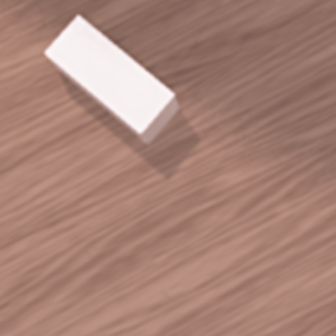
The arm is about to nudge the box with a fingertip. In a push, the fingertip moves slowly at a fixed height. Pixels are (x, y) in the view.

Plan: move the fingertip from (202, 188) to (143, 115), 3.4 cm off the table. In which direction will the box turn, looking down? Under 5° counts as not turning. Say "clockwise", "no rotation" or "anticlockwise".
no rotation

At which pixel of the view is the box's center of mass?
(113, 81)

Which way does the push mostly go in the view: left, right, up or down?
up
